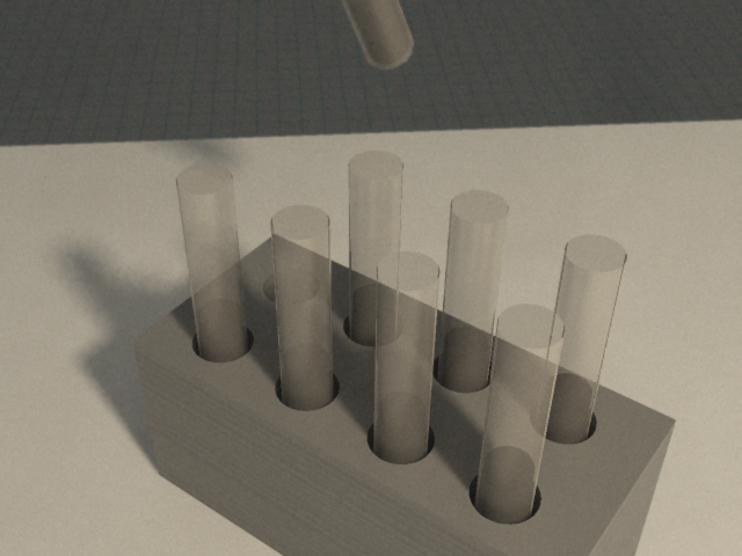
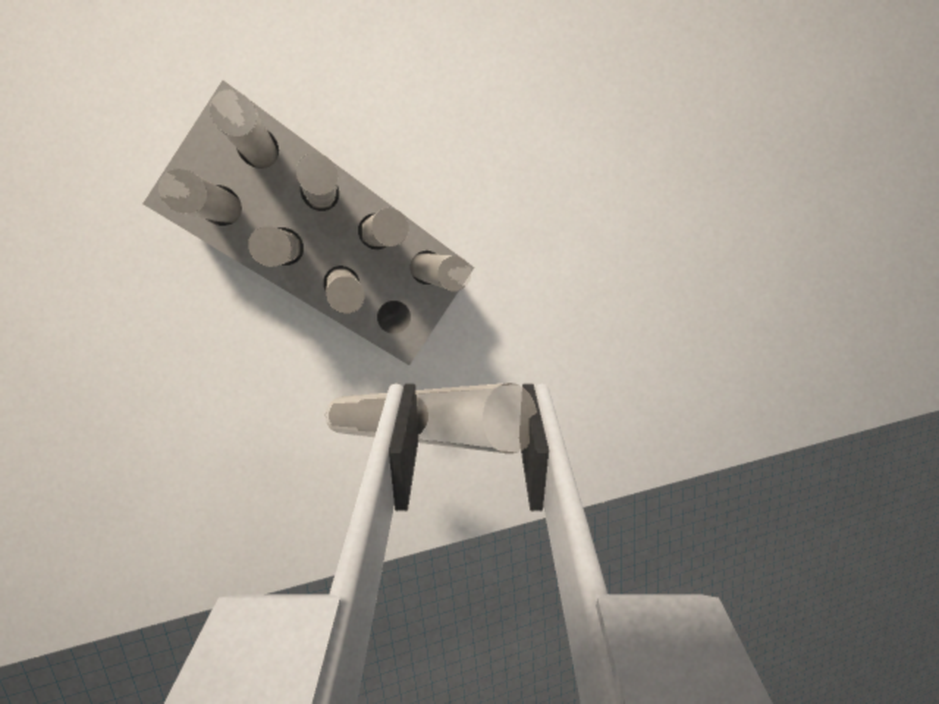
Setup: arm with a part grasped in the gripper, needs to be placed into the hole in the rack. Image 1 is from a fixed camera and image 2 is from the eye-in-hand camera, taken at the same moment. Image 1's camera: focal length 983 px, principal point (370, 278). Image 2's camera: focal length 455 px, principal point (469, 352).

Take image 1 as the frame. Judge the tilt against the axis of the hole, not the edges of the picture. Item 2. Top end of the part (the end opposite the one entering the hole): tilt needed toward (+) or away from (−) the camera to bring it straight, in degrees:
-17°
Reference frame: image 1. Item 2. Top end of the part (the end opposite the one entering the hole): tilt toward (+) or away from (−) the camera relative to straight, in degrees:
17°
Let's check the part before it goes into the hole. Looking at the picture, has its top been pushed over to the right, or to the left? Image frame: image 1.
Left
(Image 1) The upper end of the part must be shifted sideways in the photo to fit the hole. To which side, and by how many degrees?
Right, 19°
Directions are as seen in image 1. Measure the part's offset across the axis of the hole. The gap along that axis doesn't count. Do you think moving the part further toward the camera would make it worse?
No
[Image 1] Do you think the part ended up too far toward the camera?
No
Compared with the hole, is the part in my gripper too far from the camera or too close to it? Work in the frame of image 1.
It's too far from the camera.
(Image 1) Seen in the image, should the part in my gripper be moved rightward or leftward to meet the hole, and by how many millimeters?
Leftward, 26.0 mm
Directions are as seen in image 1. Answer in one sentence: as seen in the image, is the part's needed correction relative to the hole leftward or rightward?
Its needed correction is leftward.
